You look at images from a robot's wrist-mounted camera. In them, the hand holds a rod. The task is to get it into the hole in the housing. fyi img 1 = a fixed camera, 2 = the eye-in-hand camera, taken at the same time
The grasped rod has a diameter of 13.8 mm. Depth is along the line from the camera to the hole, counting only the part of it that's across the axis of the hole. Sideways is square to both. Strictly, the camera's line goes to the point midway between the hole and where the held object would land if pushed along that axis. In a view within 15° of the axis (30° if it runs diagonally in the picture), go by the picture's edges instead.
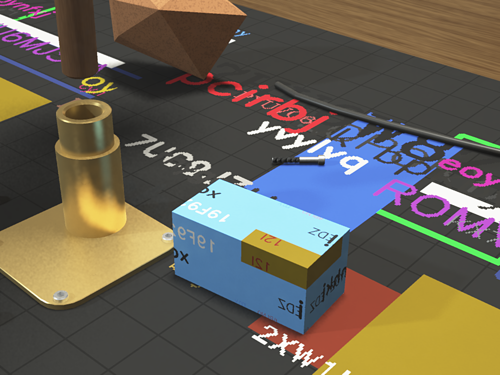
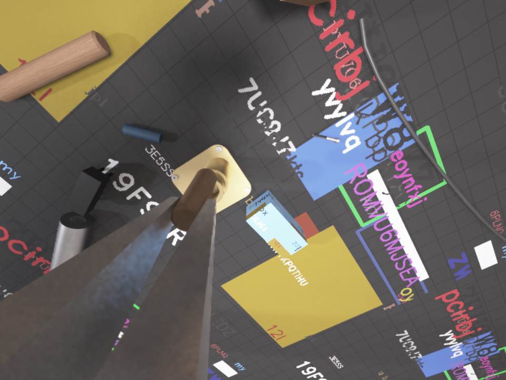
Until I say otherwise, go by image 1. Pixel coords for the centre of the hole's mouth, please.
[83, 110]

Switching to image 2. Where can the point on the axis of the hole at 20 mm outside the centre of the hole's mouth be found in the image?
[203, 204]

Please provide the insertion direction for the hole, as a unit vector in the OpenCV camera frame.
[-0.01, -0.39, 0.92]

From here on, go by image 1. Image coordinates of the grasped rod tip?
[80, 73]

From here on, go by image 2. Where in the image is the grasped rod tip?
[206, 177]

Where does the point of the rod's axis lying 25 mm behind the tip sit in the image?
[198, 193]

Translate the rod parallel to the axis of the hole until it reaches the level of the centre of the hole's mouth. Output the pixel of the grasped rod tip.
[208, 173]

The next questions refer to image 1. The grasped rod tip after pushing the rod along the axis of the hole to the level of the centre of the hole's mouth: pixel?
[83, 94]

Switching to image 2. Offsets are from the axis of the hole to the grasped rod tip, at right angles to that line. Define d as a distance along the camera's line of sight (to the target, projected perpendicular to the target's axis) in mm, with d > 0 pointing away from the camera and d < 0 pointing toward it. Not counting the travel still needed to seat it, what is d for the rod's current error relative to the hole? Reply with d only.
-12.9

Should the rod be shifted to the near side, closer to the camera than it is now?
No

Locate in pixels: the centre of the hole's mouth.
[209, 191]

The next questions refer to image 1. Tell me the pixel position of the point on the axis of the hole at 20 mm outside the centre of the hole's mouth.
[78, 60]

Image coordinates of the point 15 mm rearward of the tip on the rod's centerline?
[77, 36]

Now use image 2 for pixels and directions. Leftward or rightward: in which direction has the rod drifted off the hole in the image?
Leftward

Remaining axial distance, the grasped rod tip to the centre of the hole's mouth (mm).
9.1 mm
